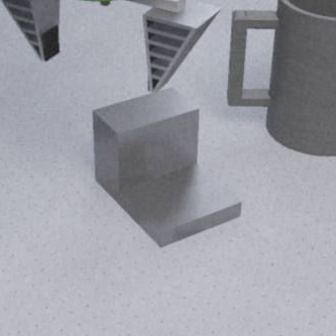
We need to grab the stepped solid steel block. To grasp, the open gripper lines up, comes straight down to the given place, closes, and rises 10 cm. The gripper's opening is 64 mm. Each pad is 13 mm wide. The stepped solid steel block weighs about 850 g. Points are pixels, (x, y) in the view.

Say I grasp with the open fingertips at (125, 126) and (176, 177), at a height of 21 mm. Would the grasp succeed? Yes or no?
Yes
